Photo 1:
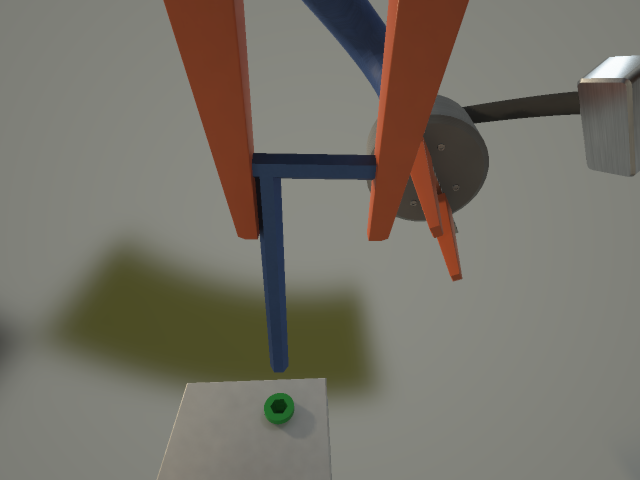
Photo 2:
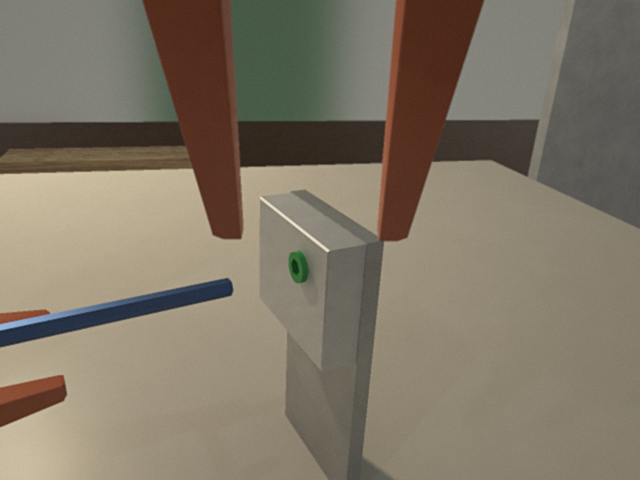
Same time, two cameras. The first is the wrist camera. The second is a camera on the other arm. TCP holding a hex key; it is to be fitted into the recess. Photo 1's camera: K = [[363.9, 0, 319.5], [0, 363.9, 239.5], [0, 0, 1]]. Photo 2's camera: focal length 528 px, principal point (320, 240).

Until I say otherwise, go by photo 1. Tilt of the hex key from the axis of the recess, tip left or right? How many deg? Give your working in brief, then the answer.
Tip at (279, 366)
50 mm back along its center line: (273, 267)
If it were straight, that would be at (267, 267)
The difference has a component of 5.5 px right
At about 3.07 px/mm, that's 5.5 / 3.07 = 1.8 mm
Its rear end leans asin(1.8 / 50) = 2° that way, so its tip points left
So: 2° left

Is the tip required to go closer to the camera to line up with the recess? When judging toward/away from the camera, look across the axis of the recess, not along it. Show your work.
Photo 1: tip at (279, 366), recess at (279, 406)
Photo 2: tip at (230, 286), recess at (295, 267)
Let g be the gap along the axis, d the offset away from photo 1's camera, and s the offset to the right in photo 1
s ≈ 2.3 mm
In photo 1 it looks 14.4 mm out along the axis: 0.55 g + 0.84 d - 0.01 s = 14.4
In photo 2 it looks 26.1 mm out along the axis: 0.92 g - 0.13 d - 0.38 s = 26.1
Solving: g = 29.1 mm, d = -1.9 mm
So: No
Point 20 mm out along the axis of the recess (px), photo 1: (275, 378)
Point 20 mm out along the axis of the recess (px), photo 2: (250, 276)
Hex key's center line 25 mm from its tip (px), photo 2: (166, 300)
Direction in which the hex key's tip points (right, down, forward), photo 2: [0.86, -0.16, 0.48]
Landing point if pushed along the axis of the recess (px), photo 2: (297, 273)
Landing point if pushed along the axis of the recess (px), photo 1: (284, 409)
